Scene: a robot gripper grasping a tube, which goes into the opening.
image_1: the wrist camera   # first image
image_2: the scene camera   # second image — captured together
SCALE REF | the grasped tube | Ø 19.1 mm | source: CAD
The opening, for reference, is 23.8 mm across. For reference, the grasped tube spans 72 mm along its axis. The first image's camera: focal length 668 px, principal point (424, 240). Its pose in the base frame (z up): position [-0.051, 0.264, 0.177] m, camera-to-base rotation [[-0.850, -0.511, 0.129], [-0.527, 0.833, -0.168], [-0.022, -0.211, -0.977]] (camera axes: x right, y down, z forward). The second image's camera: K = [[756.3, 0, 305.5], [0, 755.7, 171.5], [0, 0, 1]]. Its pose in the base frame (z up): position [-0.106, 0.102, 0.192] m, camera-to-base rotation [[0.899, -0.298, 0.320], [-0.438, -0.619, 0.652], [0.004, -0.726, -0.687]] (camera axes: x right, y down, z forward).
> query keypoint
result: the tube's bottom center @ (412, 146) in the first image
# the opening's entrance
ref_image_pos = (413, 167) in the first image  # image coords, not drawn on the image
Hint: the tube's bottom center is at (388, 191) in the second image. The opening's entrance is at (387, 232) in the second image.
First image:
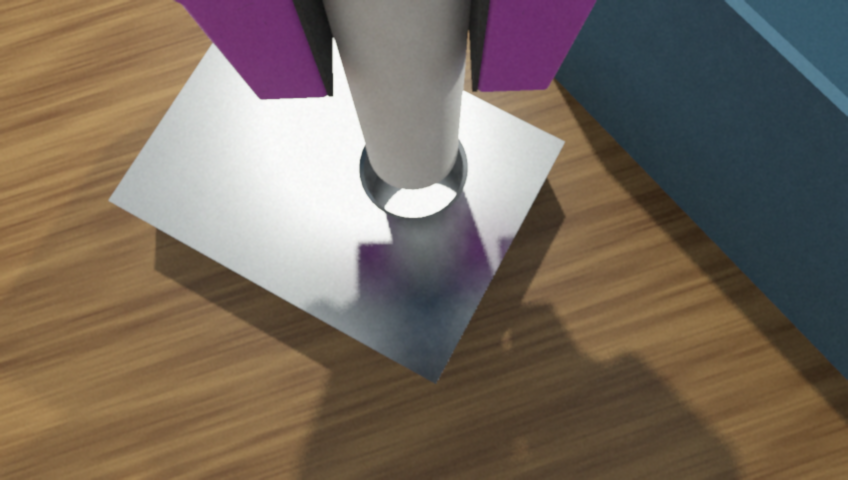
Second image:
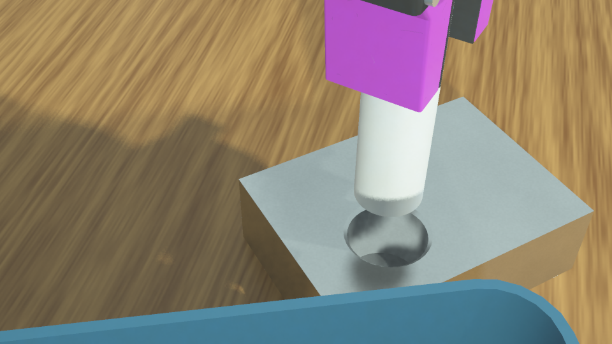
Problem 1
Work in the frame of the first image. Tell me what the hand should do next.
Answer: It's lined up and straight, so push it straight in.
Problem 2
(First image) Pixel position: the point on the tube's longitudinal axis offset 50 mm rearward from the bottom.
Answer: (400, 19)
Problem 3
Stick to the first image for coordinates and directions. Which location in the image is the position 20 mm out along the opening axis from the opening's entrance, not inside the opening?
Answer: (409, 136)
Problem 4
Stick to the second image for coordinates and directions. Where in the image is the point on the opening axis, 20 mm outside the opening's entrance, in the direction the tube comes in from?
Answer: (393, 183)
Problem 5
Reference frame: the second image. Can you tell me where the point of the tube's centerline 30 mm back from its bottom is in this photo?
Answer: (398, 107)
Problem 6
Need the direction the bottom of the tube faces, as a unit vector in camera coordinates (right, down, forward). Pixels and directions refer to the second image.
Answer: [-0.01, 0.72, 0.69]
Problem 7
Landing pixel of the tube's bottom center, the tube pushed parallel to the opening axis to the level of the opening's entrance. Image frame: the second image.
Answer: (383, 232)
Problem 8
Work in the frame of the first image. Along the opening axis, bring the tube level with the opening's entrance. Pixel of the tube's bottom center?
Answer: (415, 171)
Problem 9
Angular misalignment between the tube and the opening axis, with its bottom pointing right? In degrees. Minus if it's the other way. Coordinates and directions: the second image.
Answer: 0
